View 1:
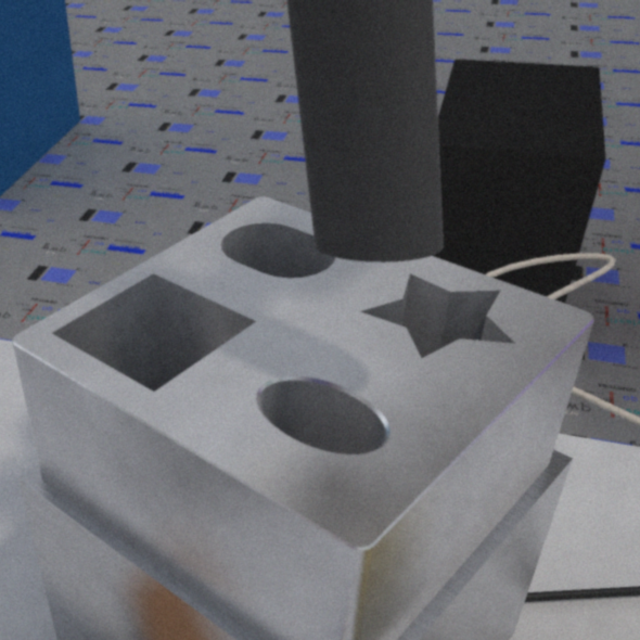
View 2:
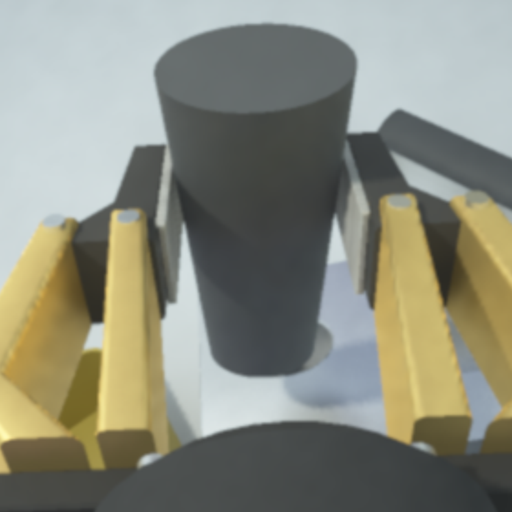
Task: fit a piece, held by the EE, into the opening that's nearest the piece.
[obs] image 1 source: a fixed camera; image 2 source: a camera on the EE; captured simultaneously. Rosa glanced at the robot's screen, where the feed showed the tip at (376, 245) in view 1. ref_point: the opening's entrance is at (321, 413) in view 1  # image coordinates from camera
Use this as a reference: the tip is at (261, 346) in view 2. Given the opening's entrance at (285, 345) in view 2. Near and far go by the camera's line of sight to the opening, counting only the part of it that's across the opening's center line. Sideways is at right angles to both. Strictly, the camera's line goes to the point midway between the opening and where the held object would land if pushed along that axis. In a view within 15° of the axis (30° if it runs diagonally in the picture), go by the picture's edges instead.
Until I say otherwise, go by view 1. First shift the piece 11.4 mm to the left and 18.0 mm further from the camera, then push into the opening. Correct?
Not yet. That move goes the wrong way. Swing the piece's top 9.9 degrees to the right and 10.2 degrees nearer to the camera, pivoting on its tip. Shift the piece 11.4 mm to the left and 18.0 mm nearer to the camera. Then push it straight in.
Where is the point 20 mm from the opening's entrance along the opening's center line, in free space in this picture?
(325, 360)
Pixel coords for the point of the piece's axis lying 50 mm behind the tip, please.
(361, 58)
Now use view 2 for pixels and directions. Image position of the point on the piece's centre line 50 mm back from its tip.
(260, 288)
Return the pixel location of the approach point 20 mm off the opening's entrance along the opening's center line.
(274, 327)
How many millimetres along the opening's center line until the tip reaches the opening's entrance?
48.5 mm
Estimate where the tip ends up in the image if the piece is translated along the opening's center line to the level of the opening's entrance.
(289, 390)
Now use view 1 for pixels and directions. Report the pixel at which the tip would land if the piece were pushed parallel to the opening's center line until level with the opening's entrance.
(361, 380)
